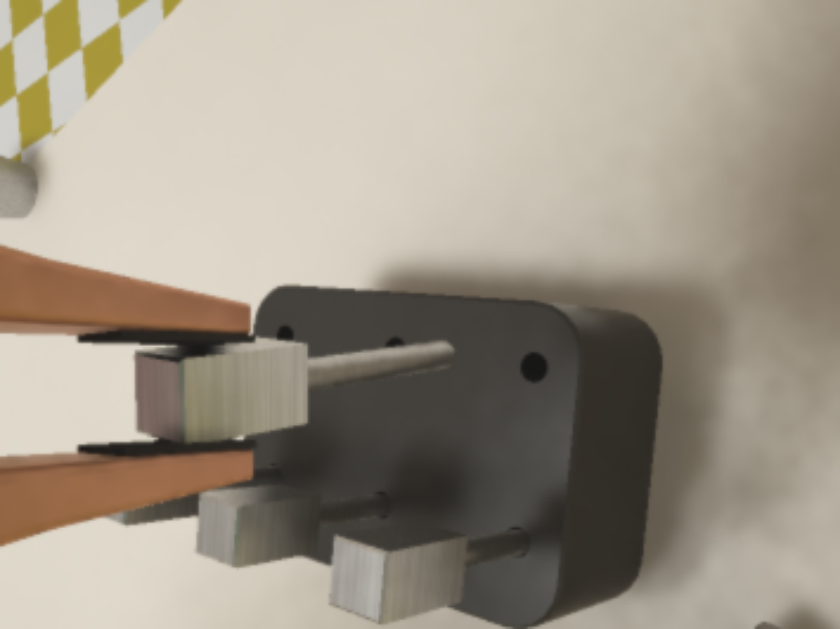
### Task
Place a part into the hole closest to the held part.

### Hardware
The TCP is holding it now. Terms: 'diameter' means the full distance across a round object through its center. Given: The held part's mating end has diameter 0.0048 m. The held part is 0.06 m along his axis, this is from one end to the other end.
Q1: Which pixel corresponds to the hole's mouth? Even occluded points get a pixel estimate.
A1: (533, 367)
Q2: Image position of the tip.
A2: (453, 353)
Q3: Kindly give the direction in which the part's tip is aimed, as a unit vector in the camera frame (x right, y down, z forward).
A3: [0.75, -0.10, 0.66]
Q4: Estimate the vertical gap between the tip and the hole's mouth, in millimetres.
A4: 24.2
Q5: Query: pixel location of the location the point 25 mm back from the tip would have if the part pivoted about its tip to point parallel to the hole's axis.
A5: (358, 350)
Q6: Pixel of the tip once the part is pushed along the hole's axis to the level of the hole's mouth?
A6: (527, 355)
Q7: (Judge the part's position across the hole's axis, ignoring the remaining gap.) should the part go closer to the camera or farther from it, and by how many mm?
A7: closer to the camera, 1.4 mm
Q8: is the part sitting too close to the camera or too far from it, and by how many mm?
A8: too far from the camera, 1.4 mm
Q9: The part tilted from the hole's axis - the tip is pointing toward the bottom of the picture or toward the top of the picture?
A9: up
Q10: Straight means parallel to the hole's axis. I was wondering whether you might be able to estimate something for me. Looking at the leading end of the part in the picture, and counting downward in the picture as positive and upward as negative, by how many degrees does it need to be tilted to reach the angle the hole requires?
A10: +6.6°
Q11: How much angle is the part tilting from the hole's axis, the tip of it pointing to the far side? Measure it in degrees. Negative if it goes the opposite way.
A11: -4.0
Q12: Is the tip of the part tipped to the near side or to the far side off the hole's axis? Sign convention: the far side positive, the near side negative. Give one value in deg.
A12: -4.0
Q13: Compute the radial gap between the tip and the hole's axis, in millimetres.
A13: 2.6
